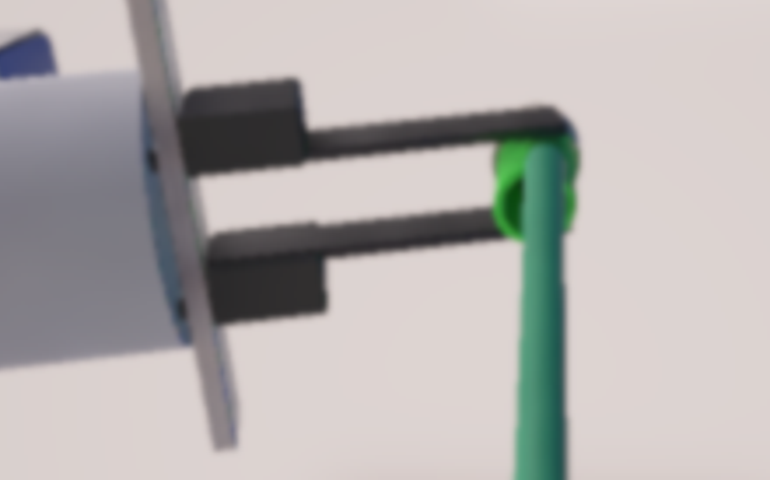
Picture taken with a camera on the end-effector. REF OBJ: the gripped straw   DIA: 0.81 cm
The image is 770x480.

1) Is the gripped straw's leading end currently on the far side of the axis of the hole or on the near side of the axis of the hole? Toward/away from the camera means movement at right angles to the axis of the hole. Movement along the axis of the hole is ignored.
Near side
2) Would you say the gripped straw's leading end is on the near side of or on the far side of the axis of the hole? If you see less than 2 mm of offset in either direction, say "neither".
Near side
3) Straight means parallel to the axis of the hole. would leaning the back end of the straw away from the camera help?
no
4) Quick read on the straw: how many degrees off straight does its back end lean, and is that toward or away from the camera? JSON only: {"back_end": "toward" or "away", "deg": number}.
{"back_end": "away", "deg": 10}
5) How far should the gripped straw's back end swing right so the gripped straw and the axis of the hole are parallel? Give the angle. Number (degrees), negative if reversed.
0
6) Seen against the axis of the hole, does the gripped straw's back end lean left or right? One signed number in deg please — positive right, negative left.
0
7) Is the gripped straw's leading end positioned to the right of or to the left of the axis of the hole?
Right
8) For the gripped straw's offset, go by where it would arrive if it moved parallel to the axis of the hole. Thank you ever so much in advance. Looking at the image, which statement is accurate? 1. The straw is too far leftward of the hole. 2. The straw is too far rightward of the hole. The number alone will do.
2
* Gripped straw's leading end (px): [545, 162]
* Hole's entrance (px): [535, 206]
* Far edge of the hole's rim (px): [534, 238]
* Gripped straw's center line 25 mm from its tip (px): [544, 222]
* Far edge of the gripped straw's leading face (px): [544, 180]
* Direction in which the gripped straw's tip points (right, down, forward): [0.03, -0.60, 0.80]
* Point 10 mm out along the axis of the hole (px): [534, 222]
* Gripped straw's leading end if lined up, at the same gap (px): [535, 216]
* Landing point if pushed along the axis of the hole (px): [545, 154]
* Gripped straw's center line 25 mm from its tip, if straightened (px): [544, 202]
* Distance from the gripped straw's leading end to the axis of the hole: 1.19 cm
